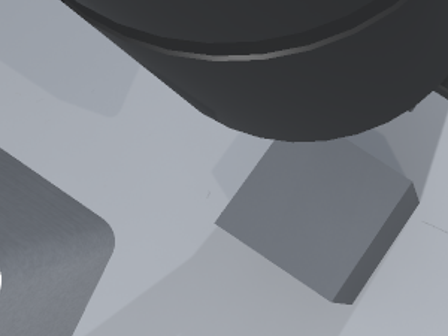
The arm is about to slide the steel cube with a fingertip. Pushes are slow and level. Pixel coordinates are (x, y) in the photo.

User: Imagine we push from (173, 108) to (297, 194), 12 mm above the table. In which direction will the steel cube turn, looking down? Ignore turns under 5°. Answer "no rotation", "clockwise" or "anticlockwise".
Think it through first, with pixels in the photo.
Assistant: In the photo, it goes mostly right.
The center of mass is at (326, 212). Projected to the push's height, it's at (330, 215).
The push's line passes through the center of mass.
Pushing right, through the center of mass, slides it with almost no turn.
Answer: no rotation
